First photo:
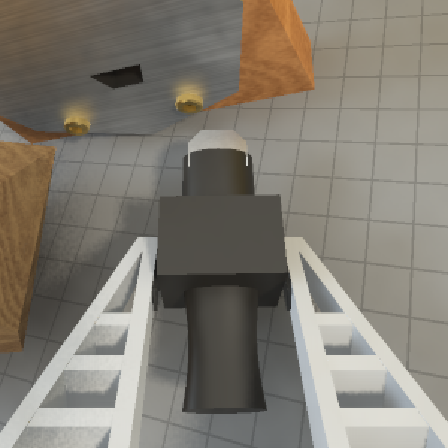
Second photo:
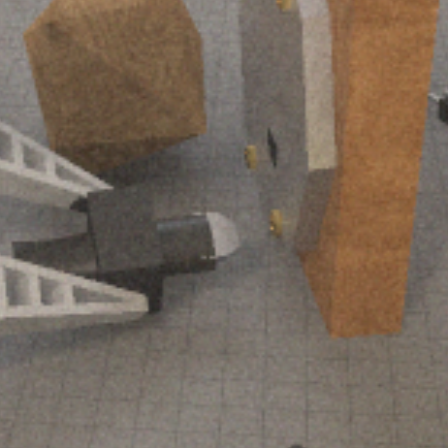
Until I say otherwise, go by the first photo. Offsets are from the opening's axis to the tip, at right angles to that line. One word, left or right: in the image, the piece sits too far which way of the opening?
right
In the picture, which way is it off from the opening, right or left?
right
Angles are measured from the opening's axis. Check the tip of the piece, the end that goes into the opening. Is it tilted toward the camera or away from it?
Away from it
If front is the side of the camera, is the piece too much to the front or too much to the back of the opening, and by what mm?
Too much to the back, 1.2 mm.
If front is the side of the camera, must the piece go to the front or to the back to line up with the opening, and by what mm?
To the front, 1.2 mm.
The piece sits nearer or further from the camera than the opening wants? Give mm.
Further, 1.2 mm.
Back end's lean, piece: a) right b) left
a
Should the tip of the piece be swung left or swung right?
It should be swung right.
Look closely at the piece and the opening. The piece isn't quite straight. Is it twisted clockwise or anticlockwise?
clockwise
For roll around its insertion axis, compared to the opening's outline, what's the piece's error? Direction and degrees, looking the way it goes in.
Clockwise 23°
